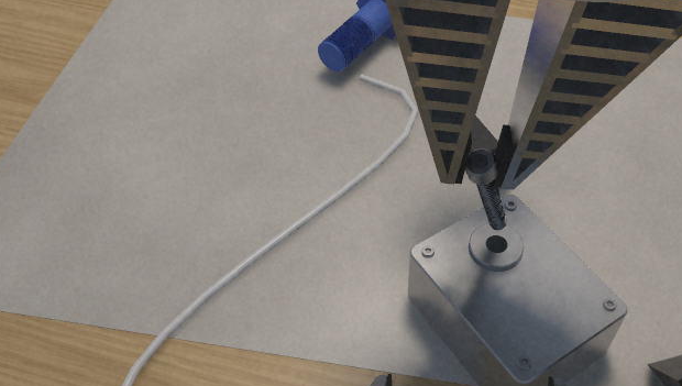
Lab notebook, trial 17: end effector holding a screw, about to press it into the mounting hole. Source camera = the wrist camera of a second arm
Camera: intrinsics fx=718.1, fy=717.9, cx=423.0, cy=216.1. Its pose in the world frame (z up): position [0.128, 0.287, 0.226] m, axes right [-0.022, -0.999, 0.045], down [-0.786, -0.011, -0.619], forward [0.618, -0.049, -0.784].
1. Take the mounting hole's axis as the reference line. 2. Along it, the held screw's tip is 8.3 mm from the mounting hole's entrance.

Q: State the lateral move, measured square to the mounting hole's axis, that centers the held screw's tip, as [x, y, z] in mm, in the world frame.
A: [-2.7, -0.3, 0.0]
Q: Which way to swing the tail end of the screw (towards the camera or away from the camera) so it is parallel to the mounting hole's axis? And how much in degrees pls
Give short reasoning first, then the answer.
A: Tip at [498, 222]
30 mm back along its center line: [484, 178]
If it were straight, that would be at [510, 161]
The difference has a component of 18.0 px towards the camera
At about 2.47 px/mm, that's 18.0 / 2.47 = 7.3 mm
Its tail end leans asin(7.3 / 30) = 14° that way, so its tip points away from the camera
Final answer: away, 14°
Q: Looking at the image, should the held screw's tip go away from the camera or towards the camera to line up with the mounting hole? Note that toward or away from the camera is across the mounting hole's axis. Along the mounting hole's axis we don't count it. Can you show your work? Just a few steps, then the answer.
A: Tip at [498, 222], mounting hole at [496, 244]
Gap along the axis ≈ 8.3 mm
Pushed straight in, it lands at [495, 237]
Its miss has a component of 5.9 px away from the camera
Scale that way ≈ 2.34 px/mm
Offset = 5.9 / 2.34 = 2.5 mm
Final answer: towards
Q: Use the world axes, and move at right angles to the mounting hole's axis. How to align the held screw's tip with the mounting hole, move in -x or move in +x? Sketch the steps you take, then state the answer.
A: Move right ≈ 1.0 mm, along [-0.25, -0.97, 0.00]
Move away from the camera ≈ -2.5 mm, along [0.97, -0.25, 0.00]
x: 1.0 × -0.25 + -2.5 × 0.97 = -2.7 mm
Final answer: -x
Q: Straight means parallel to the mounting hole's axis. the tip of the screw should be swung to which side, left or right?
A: left
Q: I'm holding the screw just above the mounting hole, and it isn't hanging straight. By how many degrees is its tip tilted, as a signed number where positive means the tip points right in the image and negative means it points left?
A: 12°
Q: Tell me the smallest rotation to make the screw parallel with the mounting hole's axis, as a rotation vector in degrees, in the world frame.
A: [16, 11, 0]
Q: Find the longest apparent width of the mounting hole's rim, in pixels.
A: 22 px
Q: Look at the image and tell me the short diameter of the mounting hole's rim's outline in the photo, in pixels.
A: 17 px
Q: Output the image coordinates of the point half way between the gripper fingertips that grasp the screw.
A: [476, 175]
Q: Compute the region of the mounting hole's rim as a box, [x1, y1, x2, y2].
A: [485, 235, 507, 253]
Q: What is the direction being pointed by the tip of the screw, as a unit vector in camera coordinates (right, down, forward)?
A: [0.22, 0.44, 0.87]
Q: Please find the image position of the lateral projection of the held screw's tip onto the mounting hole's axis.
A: [499, 229]
